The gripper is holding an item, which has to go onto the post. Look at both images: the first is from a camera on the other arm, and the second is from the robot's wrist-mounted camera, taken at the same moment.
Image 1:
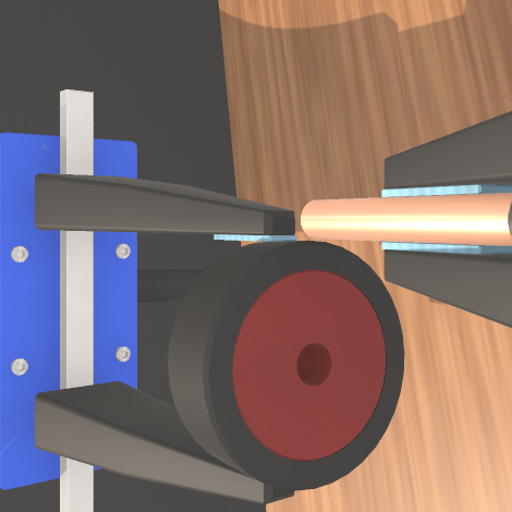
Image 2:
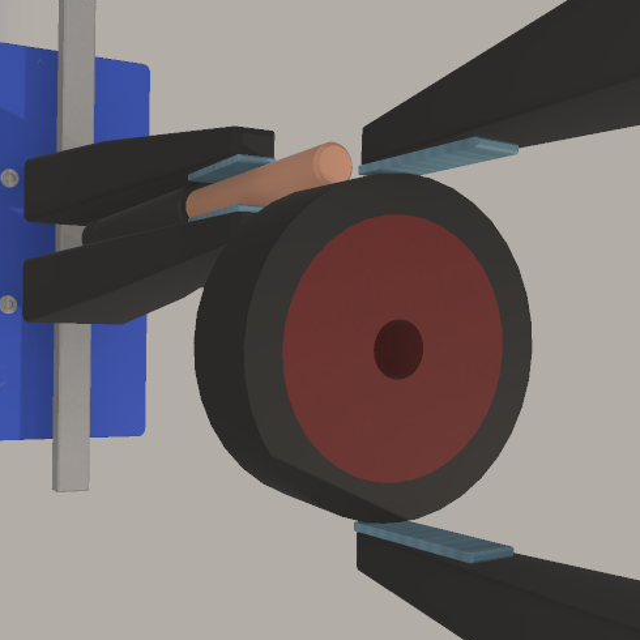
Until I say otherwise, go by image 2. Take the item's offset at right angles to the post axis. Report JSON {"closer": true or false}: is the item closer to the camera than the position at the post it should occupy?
{"closer": true}

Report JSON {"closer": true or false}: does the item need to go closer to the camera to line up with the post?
{"closer": false}

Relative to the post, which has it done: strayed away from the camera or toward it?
toward

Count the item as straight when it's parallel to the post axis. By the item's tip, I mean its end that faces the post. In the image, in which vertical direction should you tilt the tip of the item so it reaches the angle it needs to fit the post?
Down

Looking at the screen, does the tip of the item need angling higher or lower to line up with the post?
Lower

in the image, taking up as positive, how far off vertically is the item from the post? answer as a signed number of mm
-26.3 mm

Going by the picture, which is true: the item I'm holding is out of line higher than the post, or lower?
lower
